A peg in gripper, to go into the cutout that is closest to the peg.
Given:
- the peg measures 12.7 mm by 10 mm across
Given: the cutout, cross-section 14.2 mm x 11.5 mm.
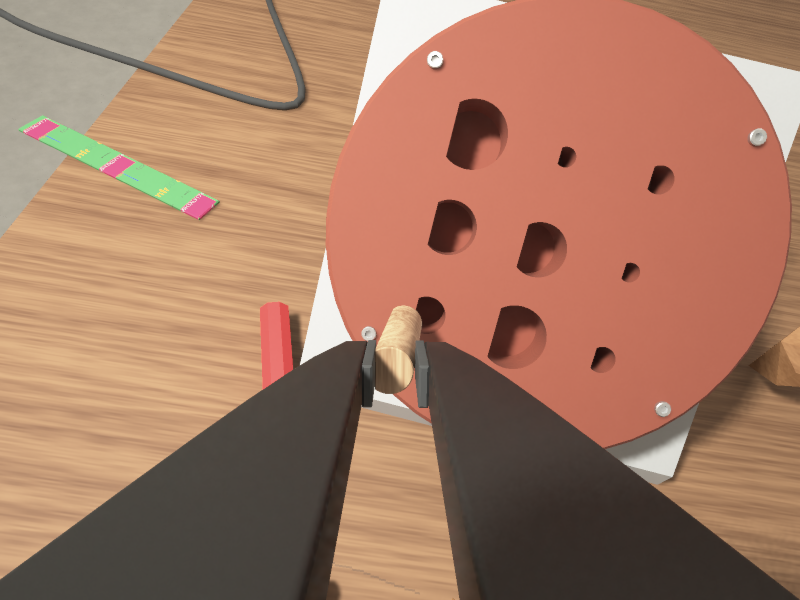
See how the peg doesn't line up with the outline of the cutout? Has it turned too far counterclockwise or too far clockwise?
counterclockwise

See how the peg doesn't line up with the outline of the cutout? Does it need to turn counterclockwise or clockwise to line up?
clockwise

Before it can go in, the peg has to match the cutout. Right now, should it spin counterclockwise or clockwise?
clockwise

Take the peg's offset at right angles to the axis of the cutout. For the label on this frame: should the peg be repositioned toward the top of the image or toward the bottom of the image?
Top

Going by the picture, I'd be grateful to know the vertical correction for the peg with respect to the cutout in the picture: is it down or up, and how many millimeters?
Up, 0.7 mm

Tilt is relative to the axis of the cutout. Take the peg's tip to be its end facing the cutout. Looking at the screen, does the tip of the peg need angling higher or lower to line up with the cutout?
Lower

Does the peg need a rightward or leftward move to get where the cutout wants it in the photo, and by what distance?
Rightward, 7.7 mm

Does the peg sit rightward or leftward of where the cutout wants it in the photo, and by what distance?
Leftward, 7.7 mm
